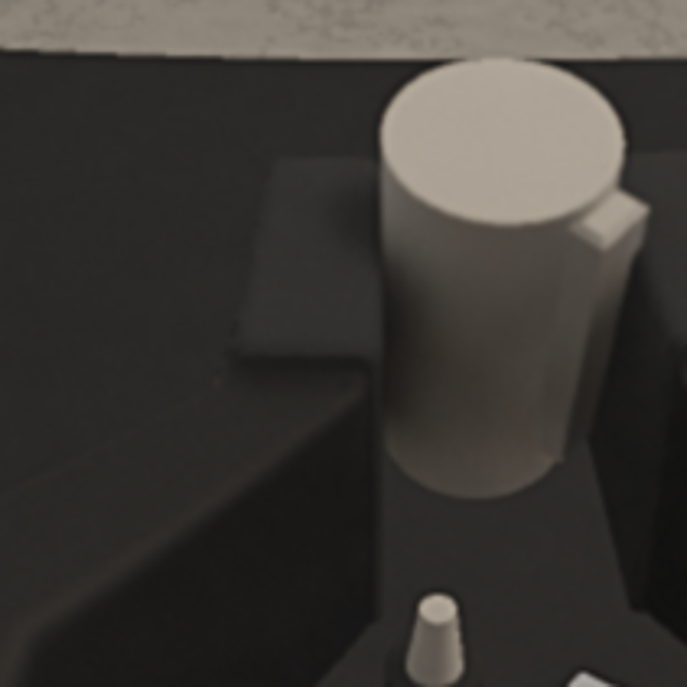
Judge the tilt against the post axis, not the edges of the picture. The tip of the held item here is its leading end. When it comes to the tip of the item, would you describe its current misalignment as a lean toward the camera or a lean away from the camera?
Away
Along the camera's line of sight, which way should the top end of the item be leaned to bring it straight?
Away from the camera
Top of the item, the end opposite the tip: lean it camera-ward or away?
Away
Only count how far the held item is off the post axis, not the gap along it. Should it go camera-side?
No.
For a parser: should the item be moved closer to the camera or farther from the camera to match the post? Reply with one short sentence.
It should be moved farther from the camera.
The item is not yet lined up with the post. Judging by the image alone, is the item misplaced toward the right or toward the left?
Toward the right
